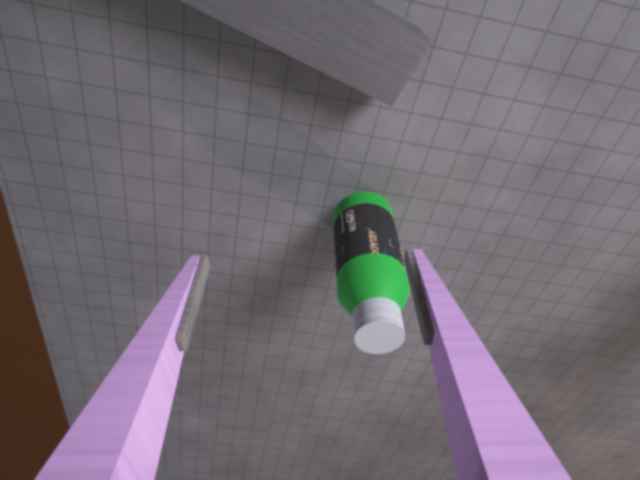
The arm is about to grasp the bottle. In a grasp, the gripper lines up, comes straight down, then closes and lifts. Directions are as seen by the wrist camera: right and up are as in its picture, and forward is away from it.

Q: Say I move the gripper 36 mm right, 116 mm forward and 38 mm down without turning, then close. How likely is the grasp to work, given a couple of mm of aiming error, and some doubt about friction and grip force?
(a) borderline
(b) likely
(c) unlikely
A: b

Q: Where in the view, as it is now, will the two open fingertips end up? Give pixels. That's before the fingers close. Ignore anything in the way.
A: [320, 316] and [429, 313]

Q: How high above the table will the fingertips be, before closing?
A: 98 mm

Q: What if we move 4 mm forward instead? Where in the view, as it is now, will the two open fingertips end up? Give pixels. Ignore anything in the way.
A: [211, 259] and [402, 254]

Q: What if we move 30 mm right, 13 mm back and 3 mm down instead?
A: [301, 272] and [516, 266]

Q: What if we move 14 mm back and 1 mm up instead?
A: [196, 257] and [414, 251]

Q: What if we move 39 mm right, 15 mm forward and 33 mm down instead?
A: [329, 351] and [506, 346]
